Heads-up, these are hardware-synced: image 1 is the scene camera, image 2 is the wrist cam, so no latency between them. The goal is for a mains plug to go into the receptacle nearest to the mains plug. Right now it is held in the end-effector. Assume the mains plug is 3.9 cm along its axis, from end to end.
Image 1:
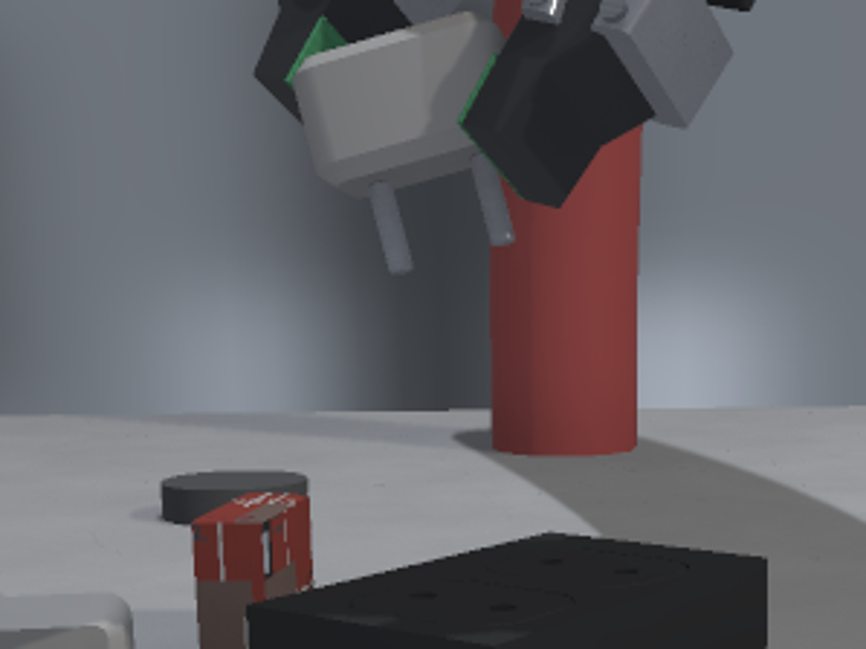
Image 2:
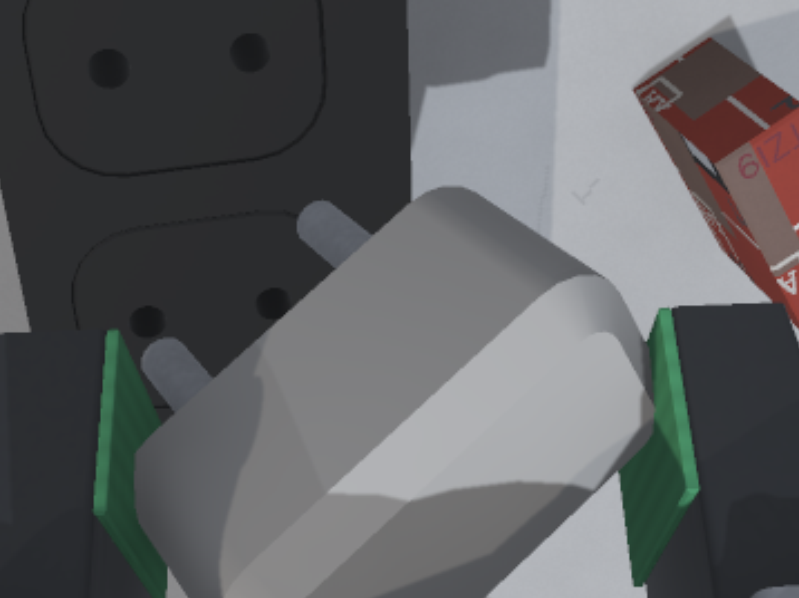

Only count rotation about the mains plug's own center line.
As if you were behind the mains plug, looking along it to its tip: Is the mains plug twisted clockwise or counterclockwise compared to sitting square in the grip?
counterclockwise
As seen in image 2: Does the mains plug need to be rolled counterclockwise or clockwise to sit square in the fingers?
clockwise
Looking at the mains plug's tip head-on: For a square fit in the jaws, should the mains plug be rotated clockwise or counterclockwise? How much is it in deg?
counterclockwise, 28.3°
